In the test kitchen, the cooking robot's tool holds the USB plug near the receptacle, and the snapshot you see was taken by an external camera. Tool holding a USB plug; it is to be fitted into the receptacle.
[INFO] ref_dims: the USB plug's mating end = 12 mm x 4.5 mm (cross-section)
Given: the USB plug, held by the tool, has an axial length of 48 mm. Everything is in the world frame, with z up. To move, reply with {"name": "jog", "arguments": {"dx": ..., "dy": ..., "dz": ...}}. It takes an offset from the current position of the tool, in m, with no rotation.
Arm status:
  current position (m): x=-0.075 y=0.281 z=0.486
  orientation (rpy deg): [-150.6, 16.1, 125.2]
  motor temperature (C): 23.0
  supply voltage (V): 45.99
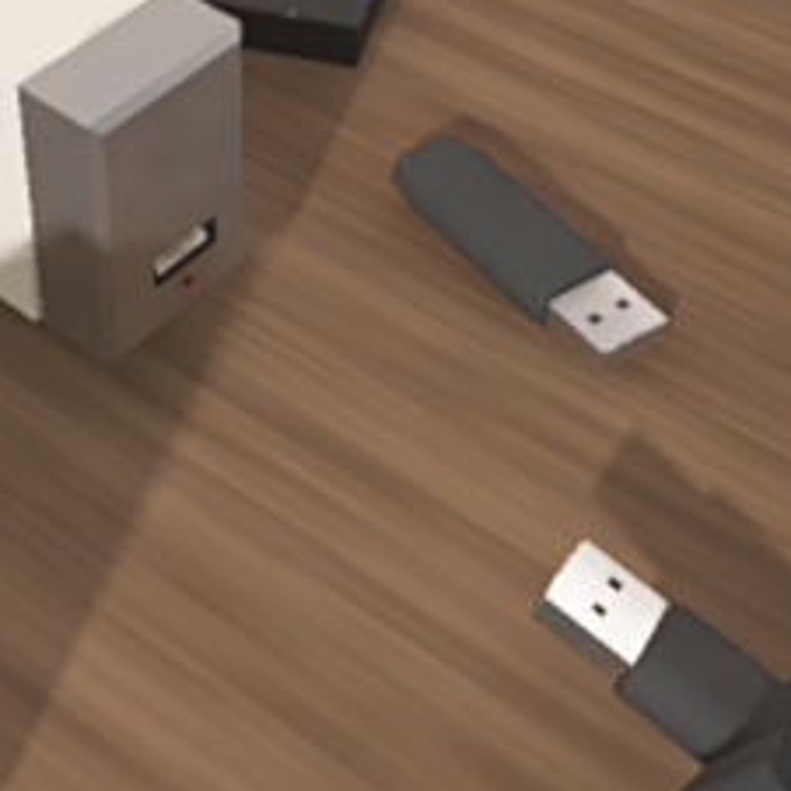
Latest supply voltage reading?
45.99 V
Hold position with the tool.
{"name": "jog", "arguments": {"dx": 0.000, "dy": 0.000, "dz": 0.000}}
